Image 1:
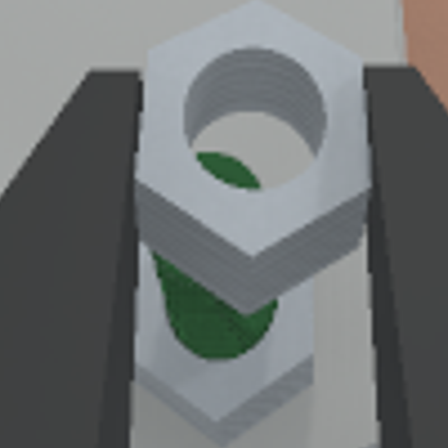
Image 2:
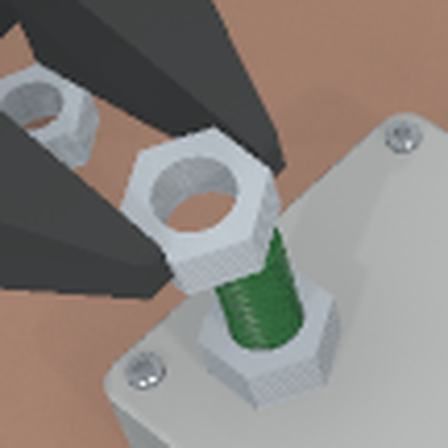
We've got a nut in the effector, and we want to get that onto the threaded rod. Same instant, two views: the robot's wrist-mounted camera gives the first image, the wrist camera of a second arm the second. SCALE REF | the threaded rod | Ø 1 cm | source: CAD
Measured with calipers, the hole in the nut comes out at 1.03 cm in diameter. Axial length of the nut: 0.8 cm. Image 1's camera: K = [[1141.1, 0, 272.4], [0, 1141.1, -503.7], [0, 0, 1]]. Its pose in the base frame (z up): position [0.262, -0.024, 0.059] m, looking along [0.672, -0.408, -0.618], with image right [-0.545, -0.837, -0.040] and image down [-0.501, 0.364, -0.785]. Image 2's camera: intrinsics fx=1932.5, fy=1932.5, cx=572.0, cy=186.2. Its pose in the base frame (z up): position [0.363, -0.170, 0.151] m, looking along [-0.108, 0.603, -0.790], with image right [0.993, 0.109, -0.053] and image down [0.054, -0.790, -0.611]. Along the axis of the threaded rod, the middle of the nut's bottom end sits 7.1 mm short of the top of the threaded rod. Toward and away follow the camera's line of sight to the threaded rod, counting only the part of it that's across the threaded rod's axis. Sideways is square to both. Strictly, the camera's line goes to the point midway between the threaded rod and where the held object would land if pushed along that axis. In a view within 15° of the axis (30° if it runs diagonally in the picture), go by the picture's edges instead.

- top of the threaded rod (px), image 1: (206, 215)
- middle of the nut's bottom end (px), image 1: (249, 178)
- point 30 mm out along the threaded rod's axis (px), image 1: (170, 26)
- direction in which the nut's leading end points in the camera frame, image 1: [-0.05, 0.85, 0.53]
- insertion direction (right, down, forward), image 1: [0.04, 0.78, 0.62]
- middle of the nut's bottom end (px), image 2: (207, 228)
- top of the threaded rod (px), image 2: (241, 243)
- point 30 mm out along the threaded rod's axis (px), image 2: (191, 86)
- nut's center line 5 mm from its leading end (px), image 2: (199, 208)
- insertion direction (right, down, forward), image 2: [0.05, 0.61, 0.79]
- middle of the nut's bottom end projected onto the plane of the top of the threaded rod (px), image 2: (219, 262)
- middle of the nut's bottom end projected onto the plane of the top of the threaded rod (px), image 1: (254, 215)
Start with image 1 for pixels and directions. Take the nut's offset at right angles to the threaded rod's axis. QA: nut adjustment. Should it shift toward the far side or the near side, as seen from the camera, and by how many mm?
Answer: Far side, 0.9 mm
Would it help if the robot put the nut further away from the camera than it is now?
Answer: Yes
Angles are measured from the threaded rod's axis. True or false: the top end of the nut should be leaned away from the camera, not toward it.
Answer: False
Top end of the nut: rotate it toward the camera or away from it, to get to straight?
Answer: Toward
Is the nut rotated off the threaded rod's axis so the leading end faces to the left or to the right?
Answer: left
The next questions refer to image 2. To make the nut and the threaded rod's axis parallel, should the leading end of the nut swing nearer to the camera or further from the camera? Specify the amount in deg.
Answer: nearer, 8°
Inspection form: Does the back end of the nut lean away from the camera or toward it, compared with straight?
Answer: The back end leans 8° toward the camera.
